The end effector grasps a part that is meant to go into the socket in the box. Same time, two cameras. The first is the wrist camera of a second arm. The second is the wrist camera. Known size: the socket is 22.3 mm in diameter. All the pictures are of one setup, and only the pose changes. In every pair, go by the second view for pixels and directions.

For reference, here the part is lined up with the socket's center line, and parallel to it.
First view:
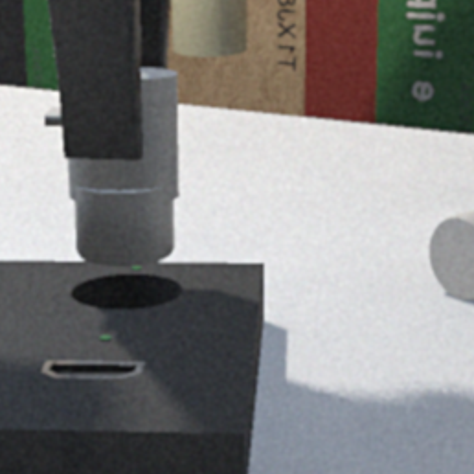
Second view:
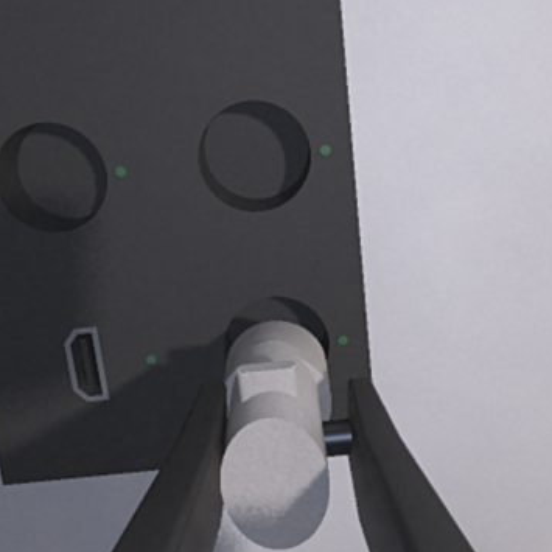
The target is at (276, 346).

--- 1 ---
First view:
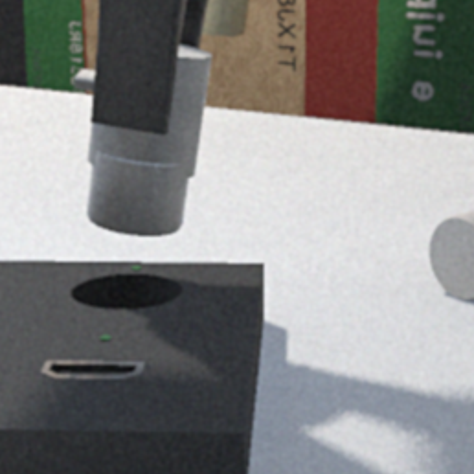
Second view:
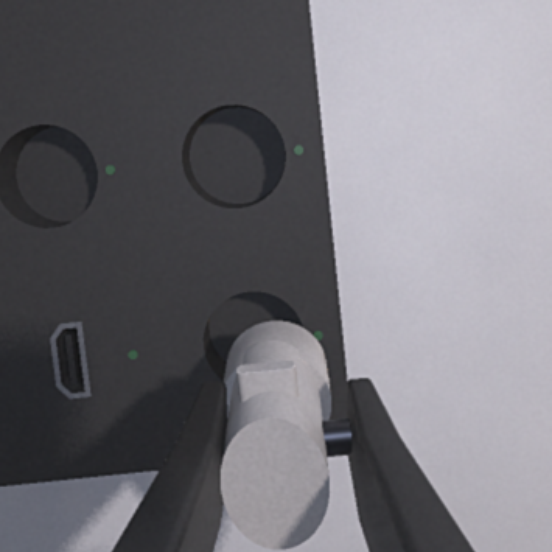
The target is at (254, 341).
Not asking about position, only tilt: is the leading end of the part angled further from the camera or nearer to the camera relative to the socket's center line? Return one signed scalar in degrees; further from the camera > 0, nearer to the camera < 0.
-8

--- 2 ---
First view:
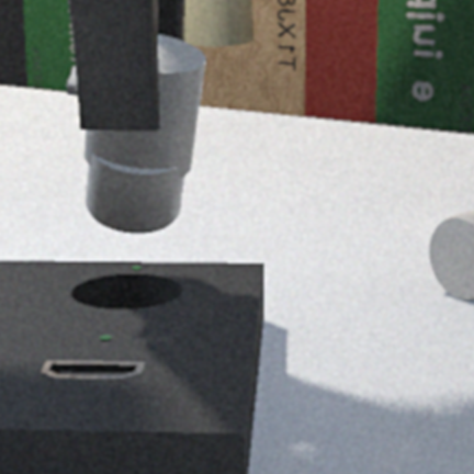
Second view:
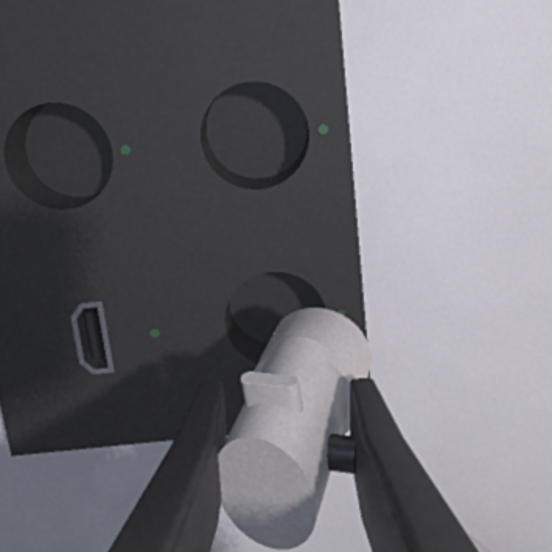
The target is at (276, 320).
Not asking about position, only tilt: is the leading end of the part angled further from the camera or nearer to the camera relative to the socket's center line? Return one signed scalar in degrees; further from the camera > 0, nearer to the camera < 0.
-10

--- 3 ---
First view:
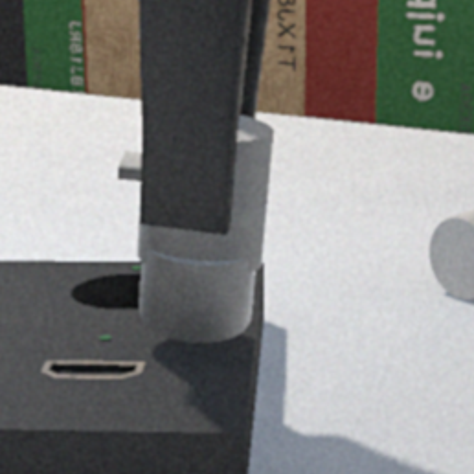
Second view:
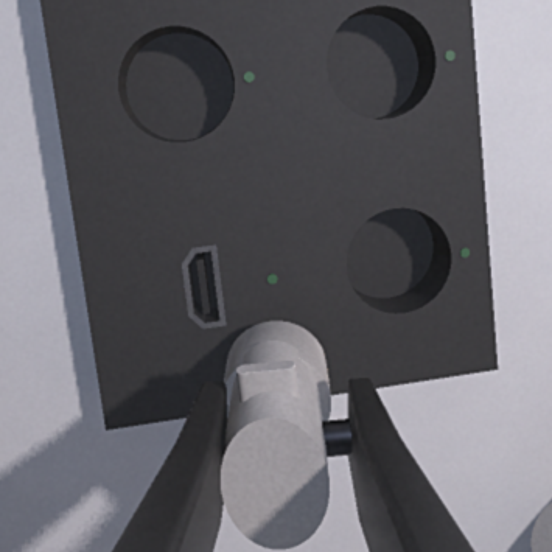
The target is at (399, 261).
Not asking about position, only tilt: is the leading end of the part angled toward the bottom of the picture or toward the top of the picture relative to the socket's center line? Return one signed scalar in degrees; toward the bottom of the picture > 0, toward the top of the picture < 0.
-6

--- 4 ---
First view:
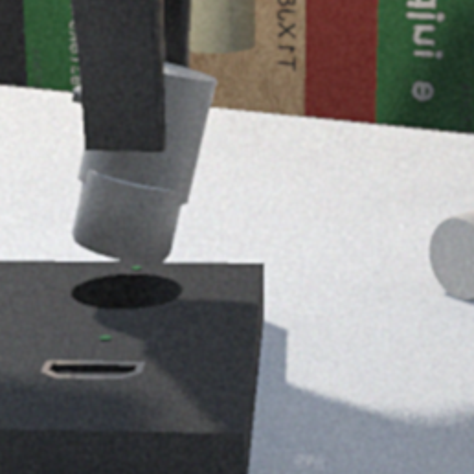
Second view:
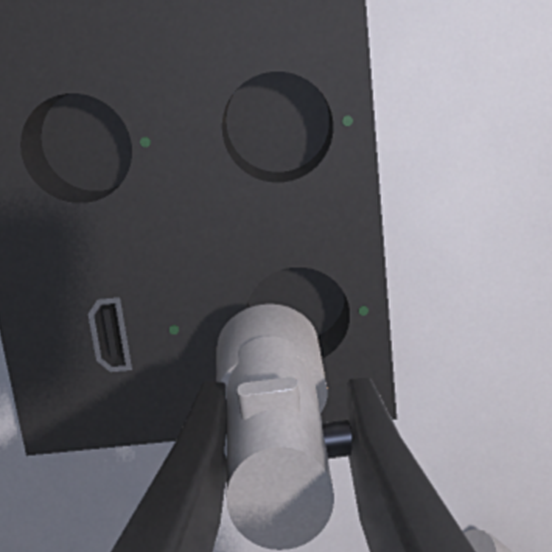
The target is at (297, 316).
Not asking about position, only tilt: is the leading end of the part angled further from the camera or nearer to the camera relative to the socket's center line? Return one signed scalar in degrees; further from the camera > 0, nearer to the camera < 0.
-13
